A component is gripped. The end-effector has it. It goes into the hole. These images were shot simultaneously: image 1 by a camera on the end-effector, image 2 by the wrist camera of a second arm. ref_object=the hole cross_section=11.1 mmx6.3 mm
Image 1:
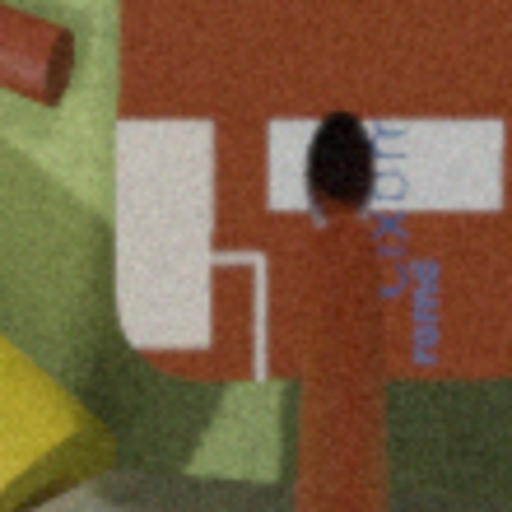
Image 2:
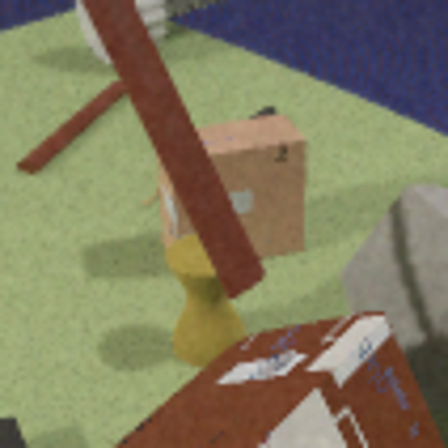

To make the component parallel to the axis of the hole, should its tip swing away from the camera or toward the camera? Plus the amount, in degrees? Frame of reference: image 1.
Toward, 0.6 deg
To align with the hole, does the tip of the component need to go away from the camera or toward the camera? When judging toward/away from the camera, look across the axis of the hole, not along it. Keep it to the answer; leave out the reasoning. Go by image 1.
Toward
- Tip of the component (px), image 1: (344, 276)
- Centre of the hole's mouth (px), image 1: (340, 174)
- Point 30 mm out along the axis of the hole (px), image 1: (349, 319)
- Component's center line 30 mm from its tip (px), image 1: (342, 462)
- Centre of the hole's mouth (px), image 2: (276, 365)
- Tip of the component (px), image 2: (247, 285)
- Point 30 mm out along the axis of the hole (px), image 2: (206, 226)
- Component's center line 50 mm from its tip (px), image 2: (129, 44)
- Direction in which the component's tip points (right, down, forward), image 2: [0.41, 0.83, 0.38]
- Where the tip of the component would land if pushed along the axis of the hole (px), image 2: (283, 358)
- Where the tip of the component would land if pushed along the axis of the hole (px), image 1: (340, 203)
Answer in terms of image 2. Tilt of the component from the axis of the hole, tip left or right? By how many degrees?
Left, 0.7 deg
